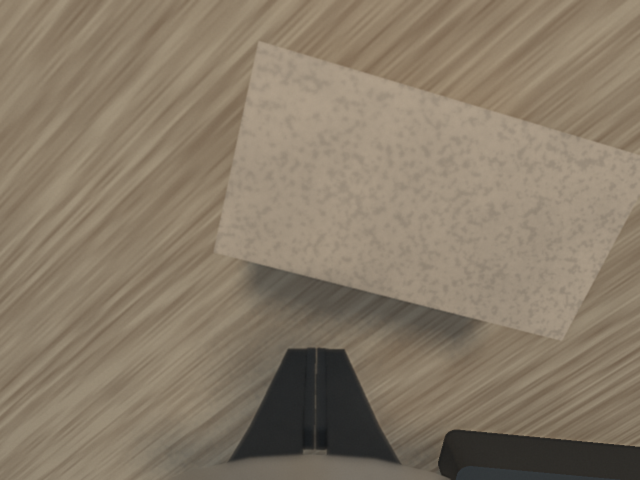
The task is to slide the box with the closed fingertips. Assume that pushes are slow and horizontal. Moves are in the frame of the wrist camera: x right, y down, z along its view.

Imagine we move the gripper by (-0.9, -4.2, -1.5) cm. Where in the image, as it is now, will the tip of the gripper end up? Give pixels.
(277, 195)

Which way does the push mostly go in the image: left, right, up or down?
up

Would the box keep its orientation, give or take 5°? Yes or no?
No
